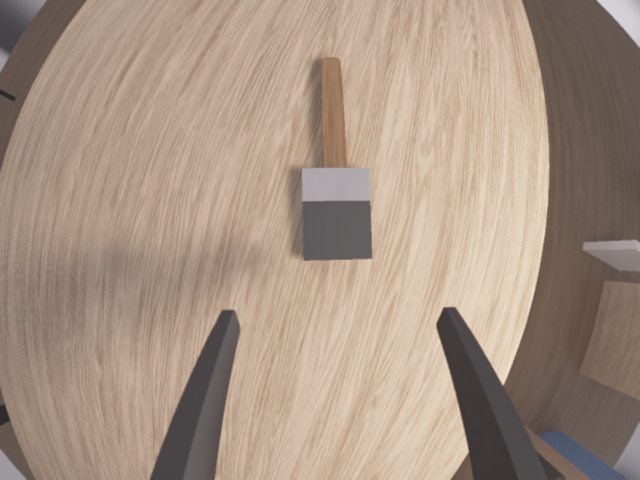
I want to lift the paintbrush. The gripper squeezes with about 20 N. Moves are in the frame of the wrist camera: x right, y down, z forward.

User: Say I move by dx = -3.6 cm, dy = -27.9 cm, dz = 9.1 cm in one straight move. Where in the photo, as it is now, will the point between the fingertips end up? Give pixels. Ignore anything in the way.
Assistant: (294, 6)

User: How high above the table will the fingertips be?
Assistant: 1.7 cm

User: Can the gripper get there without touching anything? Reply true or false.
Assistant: true

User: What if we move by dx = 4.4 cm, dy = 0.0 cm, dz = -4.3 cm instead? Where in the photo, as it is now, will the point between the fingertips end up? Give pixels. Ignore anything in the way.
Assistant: (485, 348)

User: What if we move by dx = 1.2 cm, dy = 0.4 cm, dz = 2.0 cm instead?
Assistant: (361, 316)

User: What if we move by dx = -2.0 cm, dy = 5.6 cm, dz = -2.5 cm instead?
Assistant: (295, 454)

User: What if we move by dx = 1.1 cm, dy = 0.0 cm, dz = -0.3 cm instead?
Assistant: (367, 322)

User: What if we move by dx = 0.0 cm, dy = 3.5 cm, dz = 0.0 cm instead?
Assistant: (340, 387)

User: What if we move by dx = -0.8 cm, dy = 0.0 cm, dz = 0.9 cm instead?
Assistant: (323, 315)

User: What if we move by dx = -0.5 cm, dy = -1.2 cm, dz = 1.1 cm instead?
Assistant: (329, 289)
